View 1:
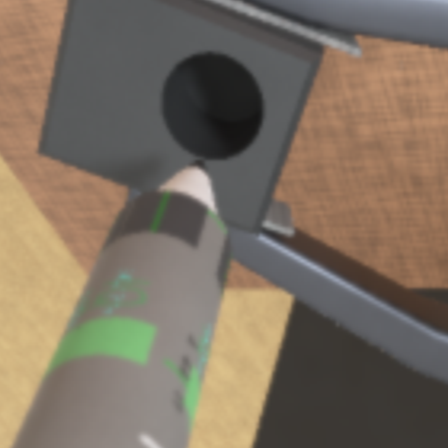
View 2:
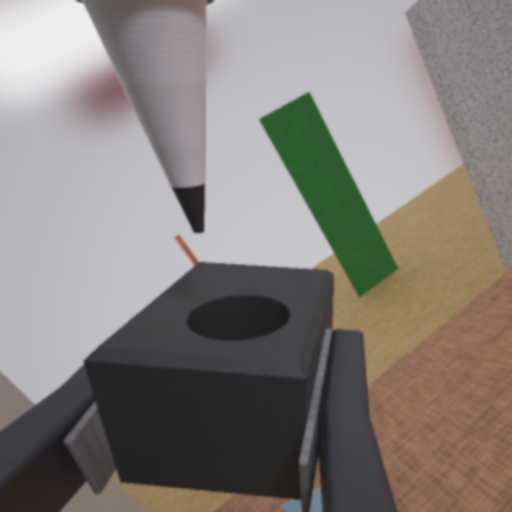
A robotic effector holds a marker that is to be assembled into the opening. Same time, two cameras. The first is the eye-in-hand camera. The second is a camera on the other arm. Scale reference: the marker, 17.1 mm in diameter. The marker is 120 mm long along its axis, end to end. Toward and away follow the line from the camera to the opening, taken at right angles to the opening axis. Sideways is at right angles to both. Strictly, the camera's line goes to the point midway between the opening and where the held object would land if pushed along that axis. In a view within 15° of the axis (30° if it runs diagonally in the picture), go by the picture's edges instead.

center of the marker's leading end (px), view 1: [199, 164]
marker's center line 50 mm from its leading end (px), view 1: [145, 323]
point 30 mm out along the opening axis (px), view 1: [187, 159]
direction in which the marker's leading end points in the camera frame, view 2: [0.05, 0.88, 0.48]
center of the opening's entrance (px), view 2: [239, 315]
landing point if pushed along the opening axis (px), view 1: [211, 138]
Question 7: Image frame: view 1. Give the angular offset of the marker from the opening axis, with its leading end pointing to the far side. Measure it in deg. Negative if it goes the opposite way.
-5
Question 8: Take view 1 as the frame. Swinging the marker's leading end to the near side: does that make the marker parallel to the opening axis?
no
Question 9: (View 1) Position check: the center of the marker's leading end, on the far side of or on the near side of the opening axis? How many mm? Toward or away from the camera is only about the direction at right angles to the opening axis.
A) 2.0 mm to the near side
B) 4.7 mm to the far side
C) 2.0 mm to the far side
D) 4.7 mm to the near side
B
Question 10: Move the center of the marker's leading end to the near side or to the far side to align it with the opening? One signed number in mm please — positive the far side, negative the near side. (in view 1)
-4.7
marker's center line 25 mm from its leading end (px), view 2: [156, 43]
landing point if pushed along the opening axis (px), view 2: [209, 316]
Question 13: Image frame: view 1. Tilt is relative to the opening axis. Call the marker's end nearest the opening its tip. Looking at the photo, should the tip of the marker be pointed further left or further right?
It should be pointed further right.
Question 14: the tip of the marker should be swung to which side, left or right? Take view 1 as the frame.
right
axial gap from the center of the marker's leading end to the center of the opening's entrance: 15.1 mm
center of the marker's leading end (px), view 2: [199, 232]
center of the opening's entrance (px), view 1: [212, 107]
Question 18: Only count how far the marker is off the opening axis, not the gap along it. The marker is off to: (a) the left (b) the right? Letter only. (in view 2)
a
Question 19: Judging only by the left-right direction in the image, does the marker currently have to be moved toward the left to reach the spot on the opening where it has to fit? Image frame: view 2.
No
